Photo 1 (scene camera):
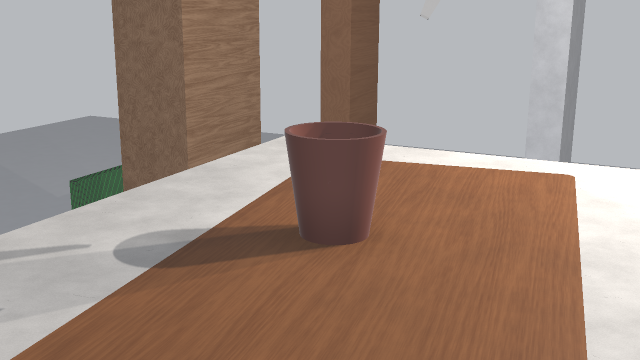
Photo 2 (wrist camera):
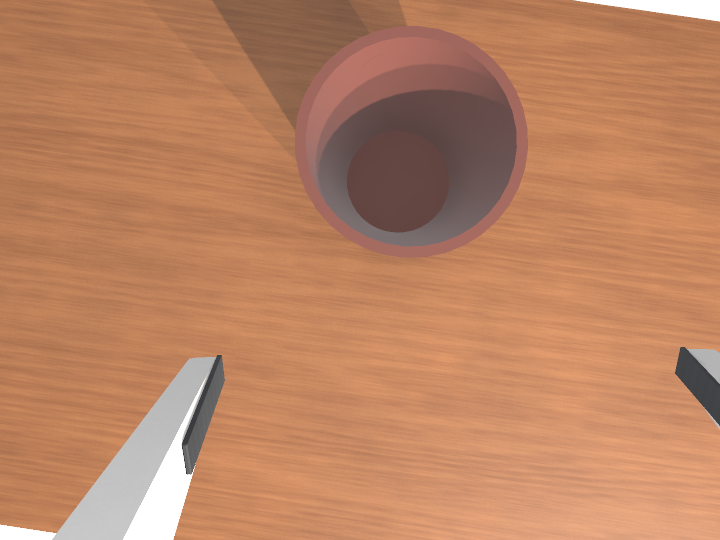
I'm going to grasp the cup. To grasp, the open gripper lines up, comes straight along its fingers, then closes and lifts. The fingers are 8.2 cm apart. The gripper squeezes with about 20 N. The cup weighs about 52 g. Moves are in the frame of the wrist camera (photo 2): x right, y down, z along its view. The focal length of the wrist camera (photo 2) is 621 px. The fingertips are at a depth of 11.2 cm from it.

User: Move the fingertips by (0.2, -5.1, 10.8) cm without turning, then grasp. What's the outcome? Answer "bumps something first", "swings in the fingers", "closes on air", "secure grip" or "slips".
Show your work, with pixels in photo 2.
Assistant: Open fingertips: (296, 176) and (527, 172)
Their height above the table: 5.0 cm
Way in: clear.
The fingers overlap it by 3.1 cm from their tips.
Width at the pads: 6.5 cm
Once gripped, the pads press on it about 15° from head-on.
Weight: about 52 g
Center of mass: (402, 166)
The pads can hold that.
Answer: secure grip

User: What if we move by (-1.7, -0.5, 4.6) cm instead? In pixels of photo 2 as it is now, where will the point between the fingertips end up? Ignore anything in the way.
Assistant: (356, 318)
